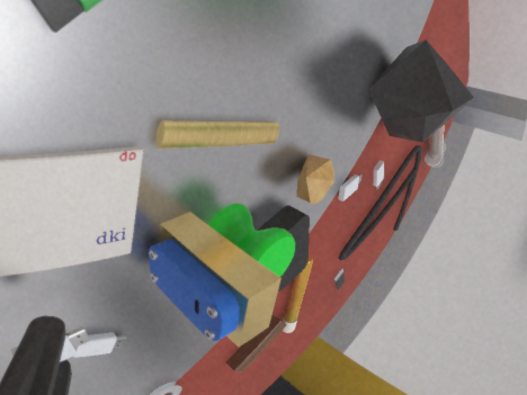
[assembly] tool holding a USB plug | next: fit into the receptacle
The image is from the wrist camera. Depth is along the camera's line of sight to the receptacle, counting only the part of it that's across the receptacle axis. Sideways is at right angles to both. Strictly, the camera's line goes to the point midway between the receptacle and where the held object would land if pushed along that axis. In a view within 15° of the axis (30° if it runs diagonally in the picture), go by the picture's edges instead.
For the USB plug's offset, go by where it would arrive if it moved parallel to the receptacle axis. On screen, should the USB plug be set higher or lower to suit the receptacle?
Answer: lower

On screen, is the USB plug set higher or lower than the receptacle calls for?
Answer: higher

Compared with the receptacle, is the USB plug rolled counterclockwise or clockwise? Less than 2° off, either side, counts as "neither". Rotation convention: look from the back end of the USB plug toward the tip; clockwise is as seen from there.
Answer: Counterclockwise

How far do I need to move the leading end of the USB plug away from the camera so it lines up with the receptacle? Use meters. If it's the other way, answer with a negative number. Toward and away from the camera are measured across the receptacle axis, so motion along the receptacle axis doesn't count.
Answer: -0.0060

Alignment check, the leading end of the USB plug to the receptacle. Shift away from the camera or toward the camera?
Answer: Toward

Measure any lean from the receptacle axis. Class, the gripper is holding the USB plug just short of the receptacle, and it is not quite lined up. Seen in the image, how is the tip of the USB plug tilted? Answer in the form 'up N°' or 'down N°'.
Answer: up 5°

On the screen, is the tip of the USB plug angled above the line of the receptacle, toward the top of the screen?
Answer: Yes
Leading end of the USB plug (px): [86, 333]
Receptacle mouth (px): [197, 306]
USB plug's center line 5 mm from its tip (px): [74, 338]
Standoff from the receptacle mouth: 0.0421 m
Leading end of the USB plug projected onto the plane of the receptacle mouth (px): [182, 292]
